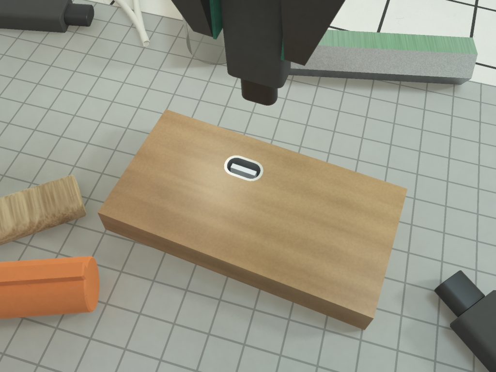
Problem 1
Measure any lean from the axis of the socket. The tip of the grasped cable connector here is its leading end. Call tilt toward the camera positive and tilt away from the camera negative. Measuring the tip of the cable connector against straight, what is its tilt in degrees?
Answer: -3°

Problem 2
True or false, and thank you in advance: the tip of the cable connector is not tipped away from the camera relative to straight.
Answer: False

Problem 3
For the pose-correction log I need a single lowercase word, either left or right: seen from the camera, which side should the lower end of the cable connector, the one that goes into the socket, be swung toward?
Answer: left

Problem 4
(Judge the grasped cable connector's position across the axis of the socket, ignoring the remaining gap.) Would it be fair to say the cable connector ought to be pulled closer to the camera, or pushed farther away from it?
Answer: pulled

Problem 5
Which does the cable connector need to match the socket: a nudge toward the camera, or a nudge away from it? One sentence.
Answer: It needs a nudge toward the camera.

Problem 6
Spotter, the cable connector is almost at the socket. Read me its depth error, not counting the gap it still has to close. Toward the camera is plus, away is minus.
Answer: -8.7 mm

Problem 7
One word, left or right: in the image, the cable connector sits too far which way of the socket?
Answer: right
